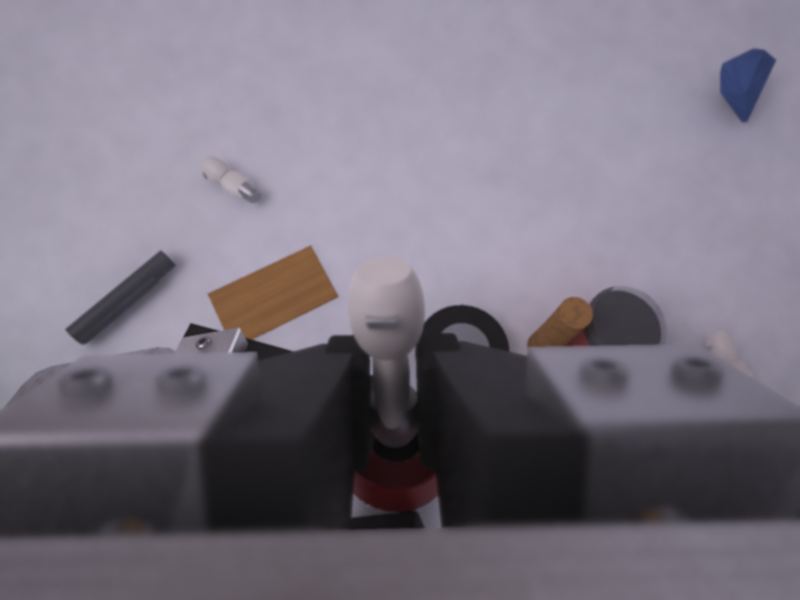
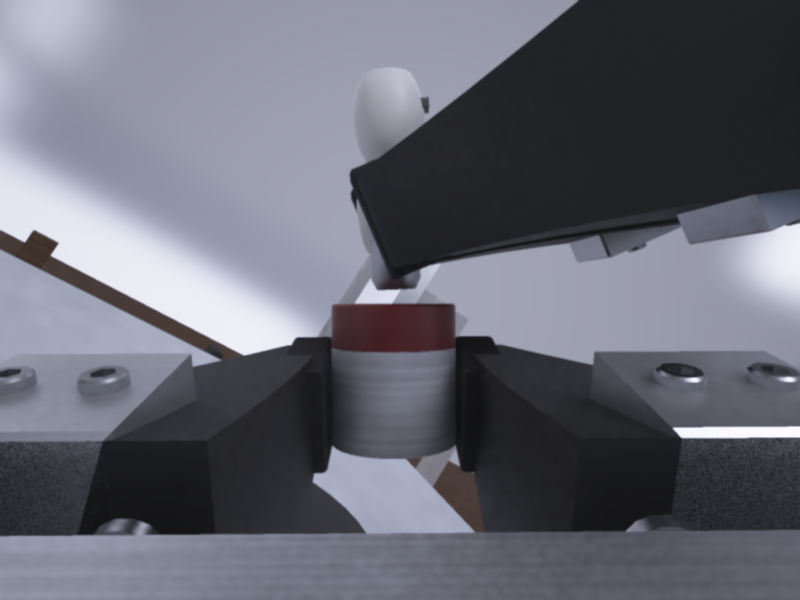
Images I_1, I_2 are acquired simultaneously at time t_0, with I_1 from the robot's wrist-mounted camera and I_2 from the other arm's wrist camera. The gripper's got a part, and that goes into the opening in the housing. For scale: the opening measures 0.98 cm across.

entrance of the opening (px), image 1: [396, 439]
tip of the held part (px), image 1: [395, 433]
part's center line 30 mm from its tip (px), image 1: [386, 305]
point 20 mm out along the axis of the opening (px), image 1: [396, 364]
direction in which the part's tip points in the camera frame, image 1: [0.05, 0.82, 0.57]
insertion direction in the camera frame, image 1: [0.00, 0.80, 0.60]
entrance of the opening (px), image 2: [393, 303]
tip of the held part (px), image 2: [396, 289]
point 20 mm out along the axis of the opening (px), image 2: [393, 189]
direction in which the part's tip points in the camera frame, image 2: [0.04, 1.00, 0.04]
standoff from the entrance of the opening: 3 mm
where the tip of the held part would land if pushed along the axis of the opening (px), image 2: [396, 303]
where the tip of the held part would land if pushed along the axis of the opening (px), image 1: [395, 441]
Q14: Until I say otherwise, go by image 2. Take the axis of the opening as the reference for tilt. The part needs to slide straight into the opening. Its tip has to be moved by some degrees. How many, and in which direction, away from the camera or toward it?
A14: 3 degrees, toward the camera.
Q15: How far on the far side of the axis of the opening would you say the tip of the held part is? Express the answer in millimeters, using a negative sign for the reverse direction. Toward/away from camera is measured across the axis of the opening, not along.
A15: 0
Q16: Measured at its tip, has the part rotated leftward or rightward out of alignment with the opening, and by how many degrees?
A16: Rightward, 2°
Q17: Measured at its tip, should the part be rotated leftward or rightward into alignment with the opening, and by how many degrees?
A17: Leftward, 2°
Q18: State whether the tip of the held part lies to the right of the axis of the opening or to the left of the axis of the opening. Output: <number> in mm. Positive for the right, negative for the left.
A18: 1
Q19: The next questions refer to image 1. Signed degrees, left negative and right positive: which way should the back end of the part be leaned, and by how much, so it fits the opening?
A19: +3°
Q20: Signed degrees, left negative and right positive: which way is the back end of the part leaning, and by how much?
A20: -3°
